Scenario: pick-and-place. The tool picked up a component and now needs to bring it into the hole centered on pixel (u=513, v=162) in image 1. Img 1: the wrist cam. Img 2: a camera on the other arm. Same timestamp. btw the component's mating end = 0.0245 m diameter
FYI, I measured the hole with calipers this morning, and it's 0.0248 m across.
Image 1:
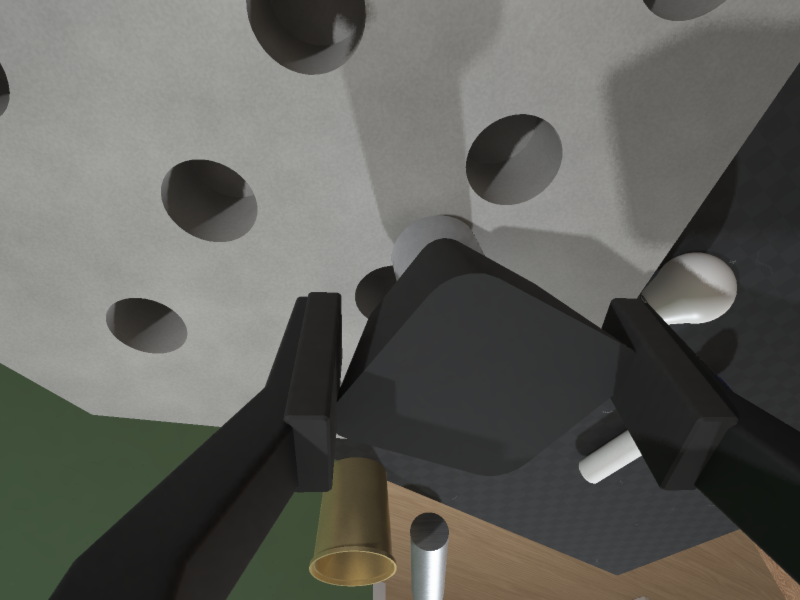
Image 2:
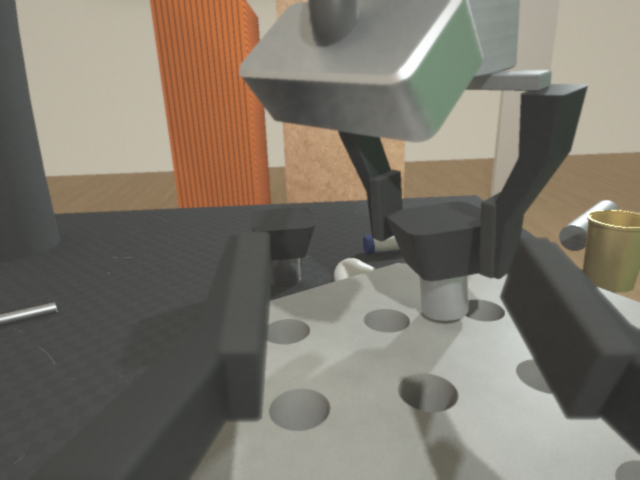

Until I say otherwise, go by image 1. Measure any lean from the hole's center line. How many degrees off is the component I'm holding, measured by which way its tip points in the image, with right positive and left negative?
-6°
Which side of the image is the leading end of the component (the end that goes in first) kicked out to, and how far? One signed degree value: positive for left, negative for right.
6°
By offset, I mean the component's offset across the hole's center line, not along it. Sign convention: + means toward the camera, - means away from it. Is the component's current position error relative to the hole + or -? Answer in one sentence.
The error is -.
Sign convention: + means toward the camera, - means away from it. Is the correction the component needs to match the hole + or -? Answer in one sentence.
The correction is +.
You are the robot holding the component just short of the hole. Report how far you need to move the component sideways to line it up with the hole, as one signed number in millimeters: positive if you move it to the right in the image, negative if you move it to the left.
+27.1 mm
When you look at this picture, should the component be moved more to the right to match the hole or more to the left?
right
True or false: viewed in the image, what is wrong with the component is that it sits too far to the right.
False
